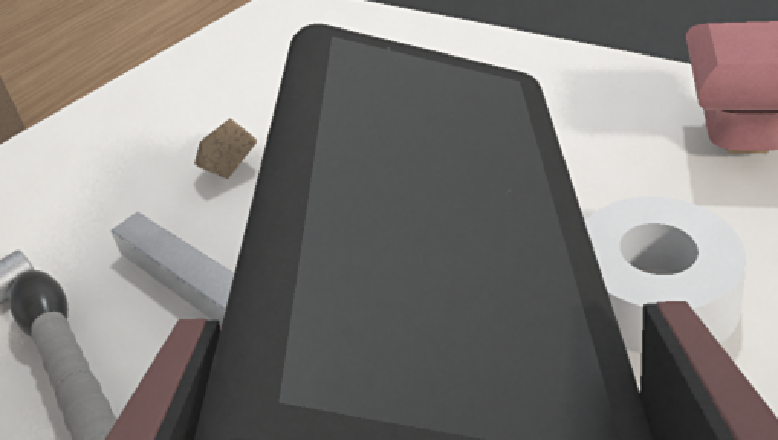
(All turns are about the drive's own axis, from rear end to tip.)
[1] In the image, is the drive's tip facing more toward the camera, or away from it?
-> Away
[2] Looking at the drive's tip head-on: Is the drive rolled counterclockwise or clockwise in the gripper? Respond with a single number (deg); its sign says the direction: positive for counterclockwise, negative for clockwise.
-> 18.9
